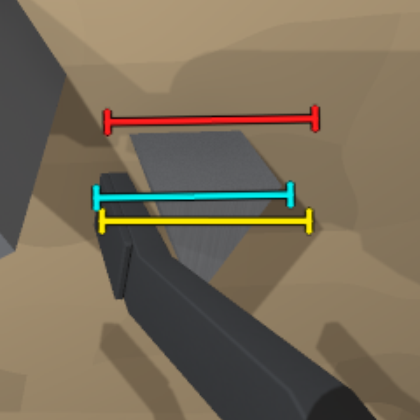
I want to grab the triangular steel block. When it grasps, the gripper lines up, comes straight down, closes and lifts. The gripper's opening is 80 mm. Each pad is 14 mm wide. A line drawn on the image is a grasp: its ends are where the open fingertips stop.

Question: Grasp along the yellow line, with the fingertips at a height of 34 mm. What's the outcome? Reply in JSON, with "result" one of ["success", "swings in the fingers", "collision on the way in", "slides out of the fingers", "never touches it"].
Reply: {"result": "success"}
